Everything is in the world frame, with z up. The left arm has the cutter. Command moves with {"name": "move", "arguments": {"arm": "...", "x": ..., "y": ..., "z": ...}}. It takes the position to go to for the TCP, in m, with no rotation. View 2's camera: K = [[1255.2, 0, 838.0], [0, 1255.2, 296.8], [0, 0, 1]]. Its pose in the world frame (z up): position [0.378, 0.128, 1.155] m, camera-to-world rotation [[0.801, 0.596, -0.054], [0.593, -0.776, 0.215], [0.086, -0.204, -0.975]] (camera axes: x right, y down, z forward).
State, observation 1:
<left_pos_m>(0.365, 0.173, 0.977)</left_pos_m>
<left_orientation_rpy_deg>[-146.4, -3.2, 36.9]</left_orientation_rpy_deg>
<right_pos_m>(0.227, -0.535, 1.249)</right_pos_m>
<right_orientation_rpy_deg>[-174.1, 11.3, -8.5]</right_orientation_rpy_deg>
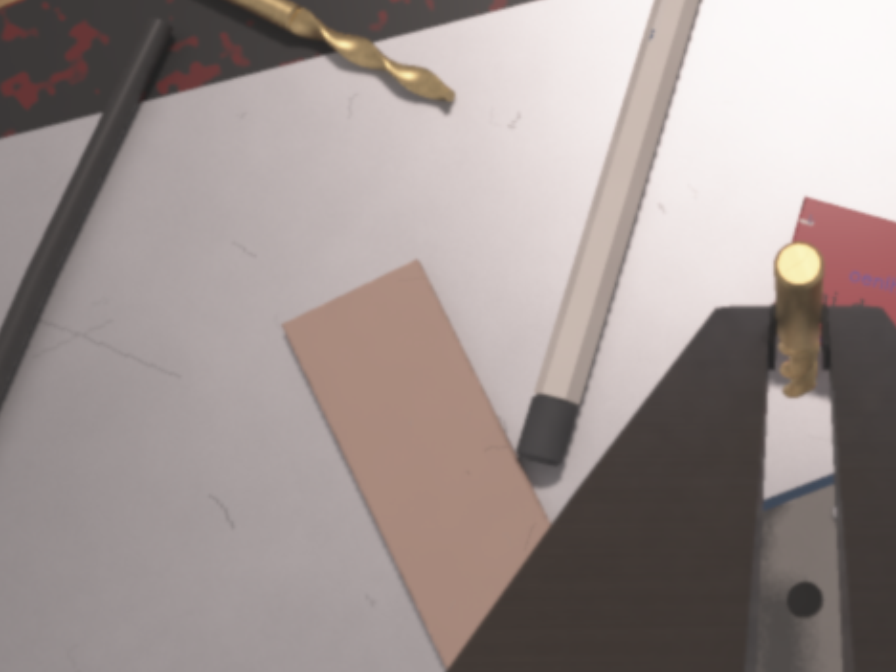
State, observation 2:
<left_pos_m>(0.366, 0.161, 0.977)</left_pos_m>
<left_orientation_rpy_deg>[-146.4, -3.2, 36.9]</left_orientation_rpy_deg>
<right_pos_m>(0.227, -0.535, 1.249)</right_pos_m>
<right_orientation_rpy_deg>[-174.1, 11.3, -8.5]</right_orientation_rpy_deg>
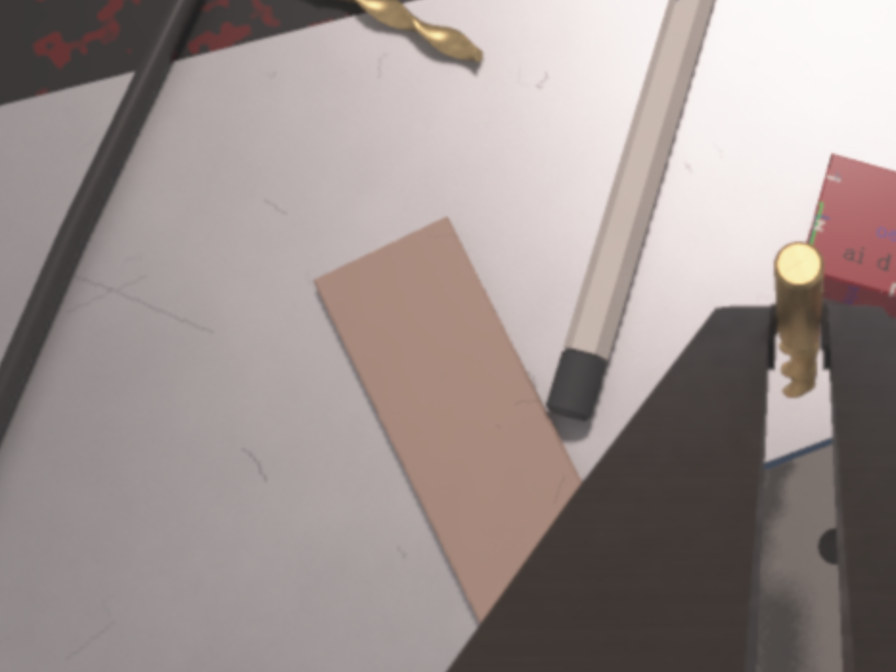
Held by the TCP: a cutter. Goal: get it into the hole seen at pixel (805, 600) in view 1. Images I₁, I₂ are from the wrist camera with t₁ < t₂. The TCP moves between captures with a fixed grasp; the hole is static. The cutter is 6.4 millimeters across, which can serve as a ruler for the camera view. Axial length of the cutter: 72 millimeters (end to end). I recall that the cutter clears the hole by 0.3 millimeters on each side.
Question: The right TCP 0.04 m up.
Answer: {"name": "move", "arguments": {"arm": "right", "x": 0.227, "y": -0.535, "z": 1.289}}
